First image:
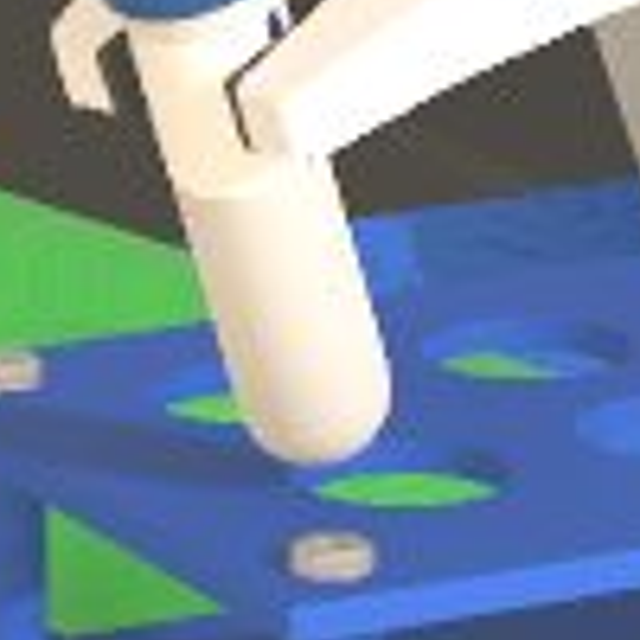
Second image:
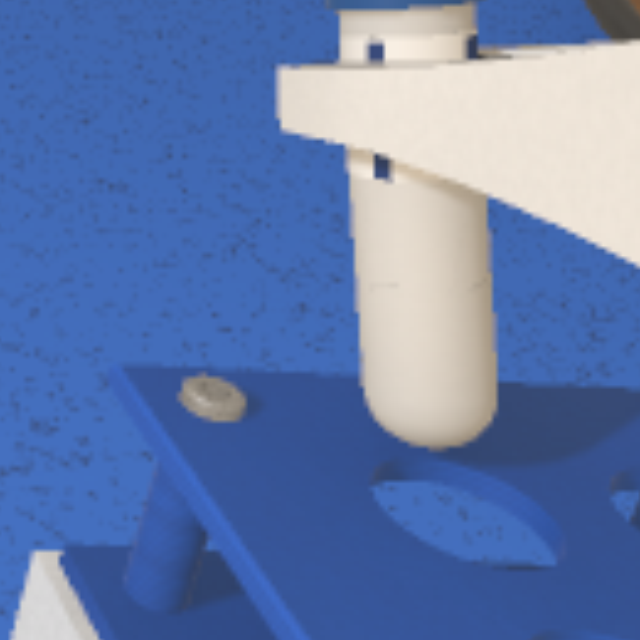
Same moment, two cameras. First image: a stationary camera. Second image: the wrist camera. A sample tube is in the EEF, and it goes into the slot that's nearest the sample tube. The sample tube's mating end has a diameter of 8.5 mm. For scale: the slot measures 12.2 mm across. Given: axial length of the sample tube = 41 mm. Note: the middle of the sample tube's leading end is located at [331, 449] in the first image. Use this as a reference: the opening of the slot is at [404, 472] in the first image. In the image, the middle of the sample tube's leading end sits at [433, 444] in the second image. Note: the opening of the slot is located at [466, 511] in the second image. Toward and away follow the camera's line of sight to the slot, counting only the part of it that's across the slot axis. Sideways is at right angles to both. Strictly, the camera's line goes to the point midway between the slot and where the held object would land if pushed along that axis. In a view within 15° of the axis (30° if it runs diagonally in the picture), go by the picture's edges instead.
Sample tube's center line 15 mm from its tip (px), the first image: [267, 227]
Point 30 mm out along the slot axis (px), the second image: [610, 128]
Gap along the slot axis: 2.1 mm
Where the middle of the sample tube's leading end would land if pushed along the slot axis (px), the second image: [424, 468]
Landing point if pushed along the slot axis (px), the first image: [331, 486]

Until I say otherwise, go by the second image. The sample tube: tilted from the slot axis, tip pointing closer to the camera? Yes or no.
Yes

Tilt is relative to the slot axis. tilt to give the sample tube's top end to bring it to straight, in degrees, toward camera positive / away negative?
+10°

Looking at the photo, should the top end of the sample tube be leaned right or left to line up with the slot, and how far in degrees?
Right, 19°

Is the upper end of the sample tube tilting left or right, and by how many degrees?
Left, 19 degrees

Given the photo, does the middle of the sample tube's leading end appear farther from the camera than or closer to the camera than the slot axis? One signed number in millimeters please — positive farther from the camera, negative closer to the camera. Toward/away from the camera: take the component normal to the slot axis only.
3.5

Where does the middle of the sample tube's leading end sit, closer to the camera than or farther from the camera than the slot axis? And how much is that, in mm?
3.5 mm farther

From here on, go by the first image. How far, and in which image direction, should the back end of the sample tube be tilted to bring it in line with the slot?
13° to the right

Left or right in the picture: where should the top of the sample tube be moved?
Right

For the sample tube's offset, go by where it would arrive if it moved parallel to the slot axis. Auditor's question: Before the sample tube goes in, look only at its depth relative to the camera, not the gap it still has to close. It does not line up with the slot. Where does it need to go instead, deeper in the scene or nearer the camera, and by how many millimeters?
Deeper in the scene, 2.5 mm

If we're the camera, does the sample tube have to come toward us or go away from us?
away from us
